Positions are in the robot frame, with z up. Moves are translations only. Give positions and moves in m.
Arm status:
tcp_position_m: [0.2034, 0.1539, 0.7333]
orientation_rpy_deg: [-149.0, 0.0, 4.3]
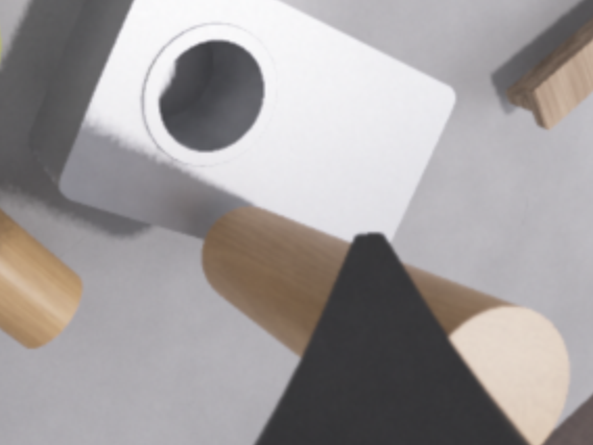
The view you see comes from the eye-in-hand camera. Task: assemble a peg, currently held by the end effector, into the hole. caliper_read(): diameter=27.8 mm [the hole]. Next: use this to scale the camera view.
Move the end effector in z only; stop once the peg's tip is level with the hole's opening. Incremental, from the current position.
[0.0000, 0.0000, -0.0069]
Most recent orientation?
[-149.0, 0.0, 4.3]
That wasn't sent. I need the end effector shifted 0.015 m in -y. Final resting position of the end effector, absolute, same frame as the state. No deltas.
[0.2034, 0.1389, 0.7333]
